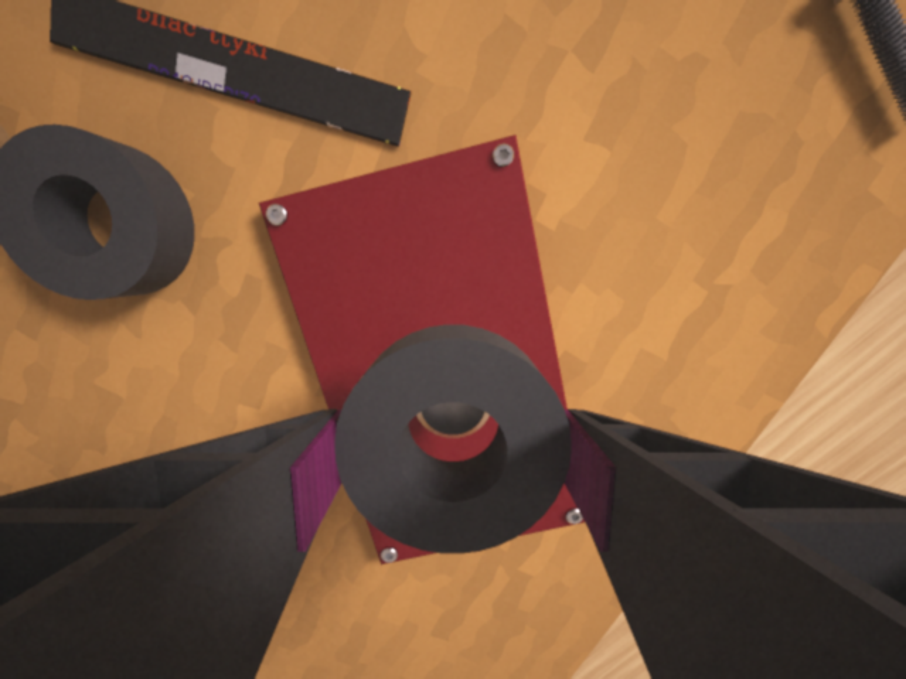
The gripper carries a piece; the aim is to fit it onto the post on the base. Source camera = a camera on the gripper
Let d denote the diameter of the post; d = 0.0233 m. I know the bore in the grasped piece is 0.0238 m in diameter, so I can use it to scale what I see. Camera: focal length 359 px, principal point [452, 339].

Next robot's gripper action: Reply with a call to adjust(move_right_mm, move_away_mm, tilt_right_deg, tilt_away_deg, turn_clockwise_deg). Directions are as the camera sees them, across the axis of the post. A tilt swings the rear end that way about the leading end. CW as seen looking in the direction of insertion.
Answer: adjust(0.0, -0.3, 0, 0, 0)

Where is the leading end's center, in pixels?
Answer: [453, 420]

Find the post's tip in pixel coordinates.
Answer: [453, 404]

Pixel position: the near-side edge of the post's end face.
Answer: [453, 372]

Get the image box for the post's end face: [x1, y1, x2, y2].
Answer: [420, 373, 486, 434]

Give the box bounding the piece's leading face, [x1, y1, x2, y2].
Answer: [355, 324, 550, 505]

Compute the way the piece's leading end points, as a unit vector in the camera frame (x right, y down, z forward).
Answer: [0.00, -0.21, 0.98]

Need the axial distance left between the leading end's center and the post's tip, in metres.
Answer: 0.0100

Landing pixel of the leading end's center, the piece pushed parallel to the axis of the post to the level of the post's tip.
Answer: [453, 405]

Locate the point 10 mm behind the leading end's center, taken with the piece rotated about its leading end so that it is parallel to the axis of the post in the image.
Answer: [453, 438]

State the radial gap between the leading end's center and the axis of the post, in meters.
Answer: 0.0003
